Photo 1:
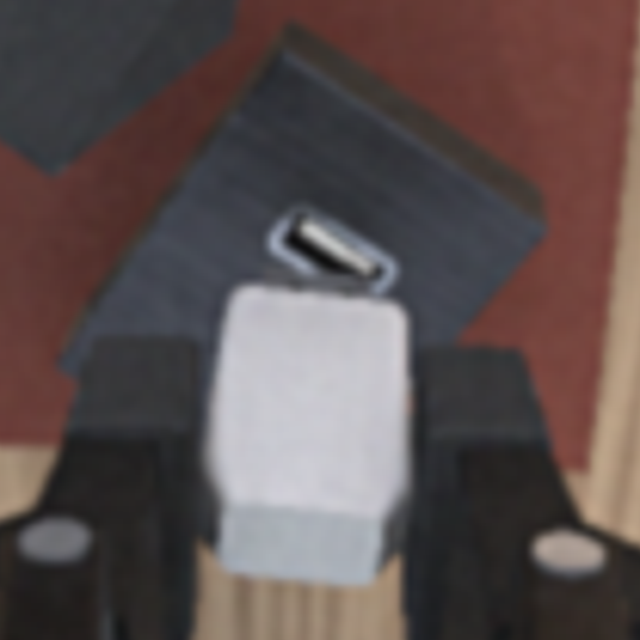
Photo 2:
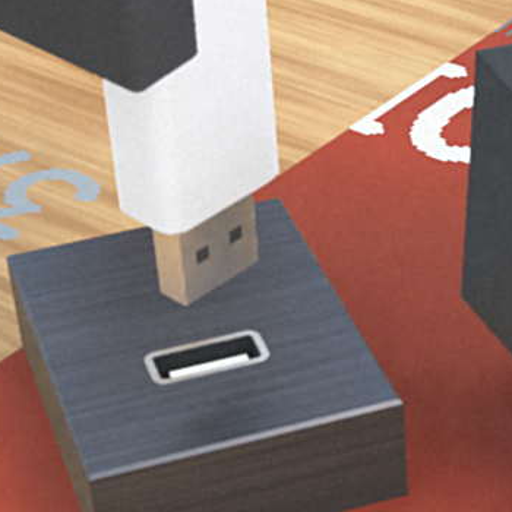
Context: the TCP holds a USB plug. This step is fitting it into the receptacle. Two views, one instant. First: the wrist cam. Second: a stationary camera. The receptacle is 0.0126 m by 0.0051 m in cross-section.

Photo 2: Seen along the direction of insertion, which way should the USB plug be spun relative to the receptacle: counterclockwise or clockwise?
It should be spun clockwise.
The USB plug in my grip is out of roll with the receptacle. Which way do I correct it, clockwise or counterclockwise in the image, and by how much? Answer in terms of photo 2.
Clockwise, by 28°.
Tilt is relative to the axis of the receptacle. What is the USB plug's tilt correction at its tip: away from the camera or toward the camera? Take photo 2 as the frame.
The tip needs 2° toward the camera.
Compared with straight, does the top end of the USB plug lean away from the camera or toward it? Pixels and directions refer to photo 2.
toward
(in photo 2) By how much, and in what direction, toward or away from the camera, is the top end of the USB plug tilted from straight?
2° toward the camera
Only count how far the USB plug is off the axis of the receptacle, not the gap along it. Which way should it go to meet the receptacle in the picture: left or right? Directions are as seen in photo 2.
Left
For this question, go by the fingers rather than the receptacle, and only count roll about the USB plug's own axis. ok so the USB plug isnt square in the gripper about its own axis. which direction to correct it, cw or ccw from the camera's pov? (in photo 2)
ccw
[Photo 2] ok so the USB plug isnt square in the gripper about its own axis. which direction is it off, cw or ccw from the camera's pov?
cw
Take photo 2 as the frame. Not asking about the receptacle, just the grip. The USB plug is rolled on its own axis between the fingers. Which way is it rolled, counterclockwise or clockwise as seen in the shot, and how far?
Clockwise, 5°
